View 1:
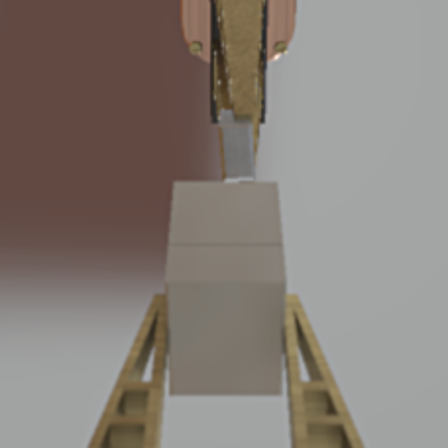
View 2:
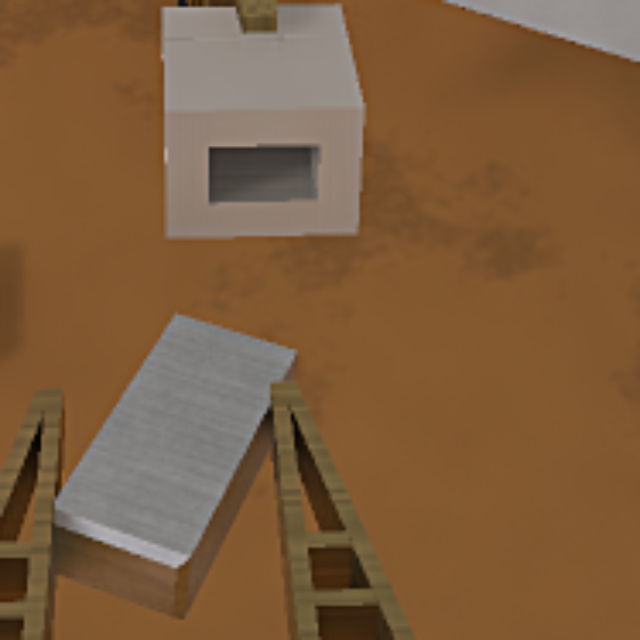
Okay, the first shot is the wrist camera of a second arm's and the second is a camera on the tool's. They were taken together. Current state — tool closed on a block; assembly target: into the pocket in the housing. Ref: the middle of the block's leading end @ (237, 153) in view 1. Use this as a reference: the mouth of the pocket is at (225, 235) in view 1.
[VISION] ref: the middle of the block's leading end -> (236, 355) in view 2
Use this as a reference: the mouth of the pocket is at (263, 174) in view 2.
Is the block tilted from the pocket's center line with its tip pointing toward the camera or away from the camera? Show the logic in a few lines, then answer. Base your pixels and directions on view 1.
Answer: Tip at (237, 153)
30 mm back along its center line: (237, 135)
If it were straight, that would be at (235, 94)
The difference has a component of 37.0 px away from the camera
At about 3.1 px/mm, that's 37.0 / 3.1 = 11.9 mm
Its tail end leans asin(11.9 / 30) = 23° that way, so its tip points toward the camera
Answer: Toward

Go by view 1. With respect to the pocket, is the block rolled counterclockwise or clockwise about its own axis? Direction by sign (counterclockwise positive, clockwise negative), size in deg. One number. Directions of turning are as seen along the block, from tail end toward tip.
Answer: -4

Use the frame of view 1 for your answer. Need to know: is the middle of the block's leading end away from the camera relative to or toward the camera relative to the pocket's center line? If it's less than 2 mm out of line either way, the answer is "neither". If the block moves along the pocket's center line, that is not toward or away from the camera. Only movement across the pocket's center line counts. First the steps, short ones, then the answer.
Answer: View 1: tip at (237, 153), pocket at (225, 235)
View 2: tip at (236, 355), pocket at (263, 174)
Let g be the gap along the axis, d the offset away from view 1's camera, and s the offset to the right in view 1
s ≈ 2.7 mm
In view 1 it looks 20.0 mm out along the axis: 0.62 g - 0.79 d + 0.01 s = 20.0
In view 2 it looks -5.4 mm across the axis (right is positive): -0.99 d + 0.12 s = -5.4
Solving: g = 39.6 mm, d = 5.8 mm
Answer: Away
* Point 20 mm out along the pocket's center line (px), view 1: (225, 179)
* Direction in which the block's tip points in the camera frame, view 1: [-0.01, 0.05, -1.00]
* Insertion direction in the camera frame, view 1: [0.00, 0.44, -0.90]
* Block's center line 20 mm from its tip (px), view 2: (166, 477)
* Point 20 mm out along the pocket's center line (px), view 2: (274, 265)
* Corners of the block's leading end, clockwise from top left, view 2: (186, 317), (291, 349), (285, 394), (182, 361)
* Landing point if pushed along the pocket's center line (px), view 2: (221, 157)
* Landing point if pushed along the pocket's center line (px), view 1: (239, 258)

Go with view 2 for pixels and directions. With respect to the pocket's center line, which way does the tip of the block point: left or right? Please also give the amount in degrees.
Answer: 23° right

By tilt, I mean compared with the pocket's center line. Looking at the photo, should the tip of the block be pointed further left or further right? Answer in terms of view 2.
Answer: It should be pointed further left.
